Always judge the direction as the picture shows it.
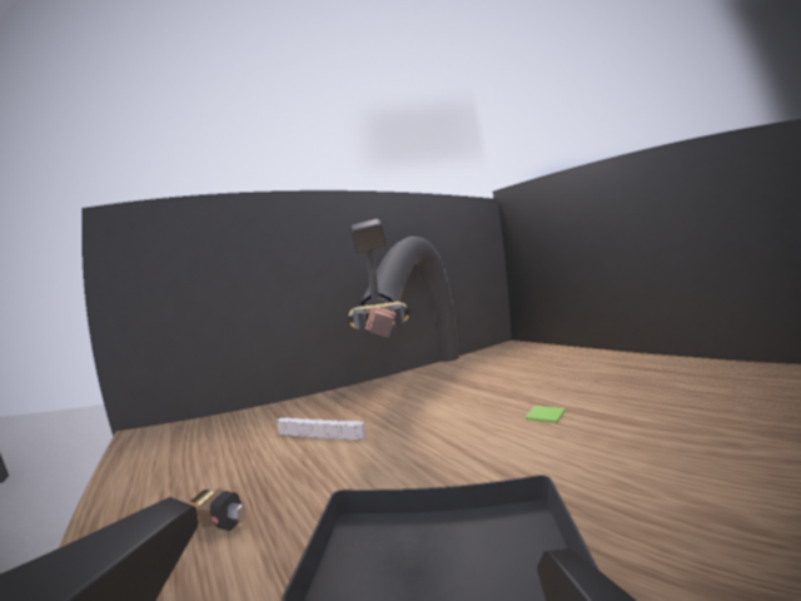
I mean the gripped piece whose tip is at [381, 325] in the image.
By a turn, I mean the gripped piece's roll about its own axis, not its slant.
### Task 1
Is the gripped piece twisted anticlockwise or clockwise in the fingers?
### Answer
clockwise
